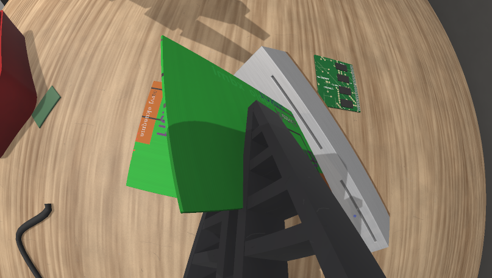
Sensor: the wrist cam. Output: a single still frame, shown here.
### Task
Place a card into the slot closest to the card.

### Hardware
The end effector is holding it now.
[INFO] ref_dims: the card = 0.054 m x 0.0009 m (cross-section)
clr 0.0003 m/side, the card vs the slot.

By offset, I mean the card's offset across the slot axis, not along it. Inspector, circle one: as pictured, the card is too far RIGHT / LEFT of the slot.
Right

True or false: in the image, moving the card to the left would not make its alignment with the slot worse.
True

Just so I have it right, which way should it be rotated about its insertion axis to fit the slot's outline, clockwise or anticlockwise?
Clockwise

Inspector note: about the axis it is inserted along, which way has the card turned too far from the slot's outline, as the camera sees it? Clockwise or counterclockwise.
counterclockwise

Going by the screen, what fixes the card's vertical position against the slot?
Bring it higher

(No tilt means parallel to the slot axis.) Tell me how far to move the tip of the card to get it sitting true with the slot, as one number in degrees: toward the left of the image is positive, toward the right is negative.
8.2°

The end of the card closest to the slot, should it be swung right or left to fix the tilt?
It should be swung left.

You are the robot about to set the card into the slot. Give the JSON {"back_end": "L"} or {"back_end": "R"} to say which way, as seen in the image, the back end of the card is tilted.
{"back_end": "L"}

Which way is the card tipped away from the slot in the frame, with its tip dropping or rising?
dropping

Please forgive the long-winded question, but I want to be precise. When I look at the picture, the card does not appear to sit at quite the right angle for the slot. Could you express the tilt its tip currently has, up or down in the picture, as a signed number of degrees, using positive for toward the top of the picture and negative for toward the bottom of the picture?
-25.0°

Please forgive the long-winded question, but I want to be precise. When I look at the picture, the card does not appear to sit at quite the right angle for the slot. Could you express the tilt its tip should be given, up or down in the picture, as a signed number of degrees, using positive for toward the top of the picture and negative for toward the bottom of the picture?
+25.0°
